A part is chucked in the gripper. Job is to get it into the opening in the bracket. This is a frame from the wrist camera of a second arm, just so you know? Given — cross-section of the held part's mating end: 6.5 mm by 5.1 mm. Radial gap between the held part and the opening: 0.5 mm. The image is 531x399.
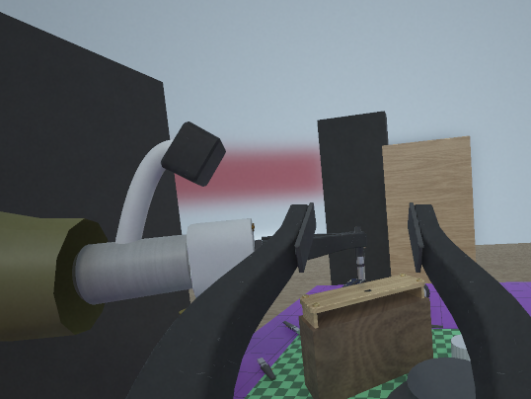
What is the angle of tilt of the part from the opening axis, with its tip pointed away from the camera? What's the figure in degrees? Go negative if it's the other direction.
0
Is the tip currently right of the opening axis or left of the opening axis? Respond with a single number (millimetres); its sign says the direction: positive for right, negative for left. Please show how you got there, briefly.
Tip at [361, 278], opening at [367, 290]
Gap along the axis ≈ 11.7 mm
Pushed straight in, it lands at [362, 291]
Its miss has a component of 4.9 px left
Scale that way ≈ 1.09 px/mm
Offset = 4.9 / 1.09 = 4.5 mm
So: -4.5
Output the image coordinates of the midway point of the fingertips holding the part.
[363, 238]
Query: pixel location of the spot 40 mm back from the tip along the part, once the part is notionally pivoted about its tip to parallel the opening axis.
[358, 235]
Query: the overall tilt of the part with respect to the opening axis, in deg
0 degrees
